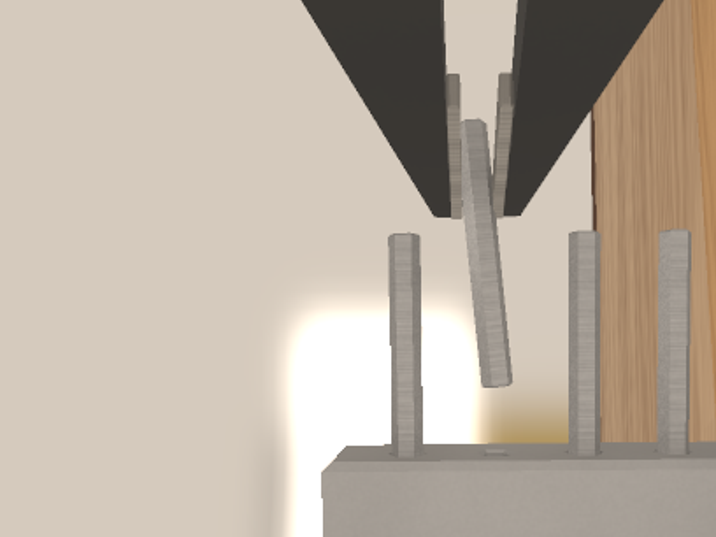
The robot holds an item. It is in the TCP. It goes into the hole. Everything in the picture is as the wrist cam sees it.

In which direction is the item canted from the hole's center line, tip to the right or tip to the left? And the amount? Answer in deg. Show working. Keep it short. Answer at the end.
Tip at (497, 386)
30 mm back along its center line: (479, 213)
If it were straight, that would be at (496, 212)
The difference has a component of 16.6 px to the left
At about 5.82 px/mm, that's 16.6 / 5.82 = 2.9 mm
Its rear end leans asin(2.9 / 30) = 6° that way, so its tip points to the right
Answer: right, 6 degrees

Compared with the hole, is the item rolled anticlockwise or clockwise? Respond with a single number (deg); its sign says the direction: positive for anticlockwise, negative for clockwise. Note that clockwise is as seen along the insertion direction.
10

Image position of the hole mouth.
(495, 452)

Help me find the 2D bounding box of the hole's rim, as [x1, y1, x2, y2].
[480, 450, 511, 455]

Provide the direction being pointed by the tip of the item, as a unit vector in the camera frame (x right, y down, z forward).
[0.11, 0.99, 0.06]

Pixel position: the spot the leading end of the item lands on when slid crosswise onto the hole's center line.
(495, 385)

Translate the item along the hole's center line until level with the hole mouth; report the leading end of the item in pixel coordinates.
(497, 454)

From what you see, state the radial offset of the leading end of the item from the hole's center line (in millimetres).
1.4 mm
